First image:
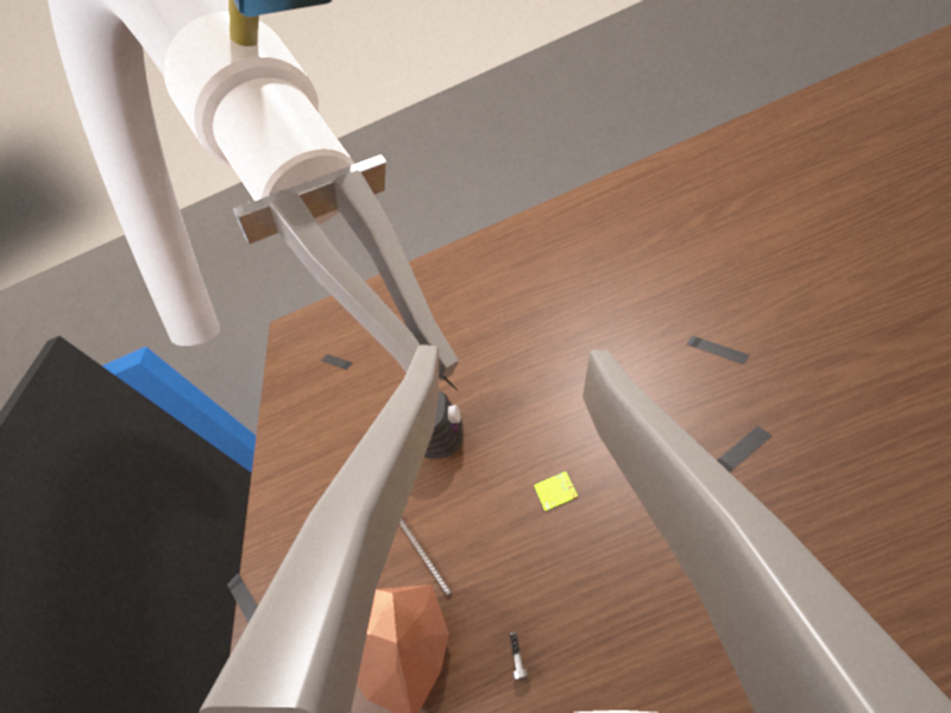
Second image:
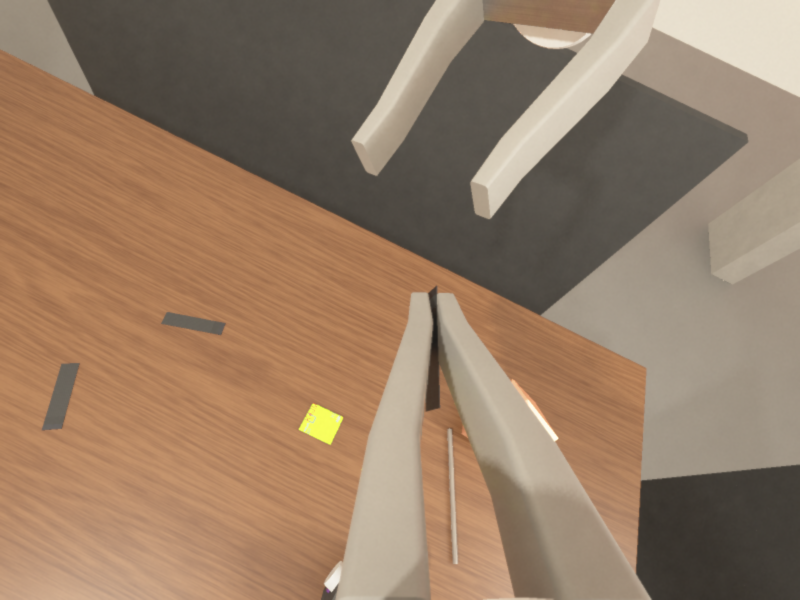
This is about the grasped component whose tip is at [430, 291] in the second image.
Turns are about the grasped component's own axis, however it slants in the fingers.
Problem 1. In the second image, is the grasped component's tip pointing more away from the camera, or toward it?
away

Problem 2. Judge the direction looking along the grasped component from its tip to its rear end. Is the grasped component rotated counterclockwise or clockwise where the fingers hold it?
counterclockwise

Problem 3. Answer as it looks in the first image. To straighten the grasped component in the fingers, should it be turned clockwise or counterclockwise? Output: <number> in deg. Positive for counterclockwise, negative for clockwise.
-20

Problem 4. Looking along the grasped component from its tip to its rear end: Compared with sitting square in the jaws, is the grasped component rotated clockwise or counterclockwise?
counterclockwise

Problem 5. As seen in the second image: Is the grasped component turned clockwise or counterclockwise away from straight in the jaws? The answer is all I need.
clockwise

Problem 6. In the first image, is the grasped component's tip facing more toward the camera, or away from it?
toward
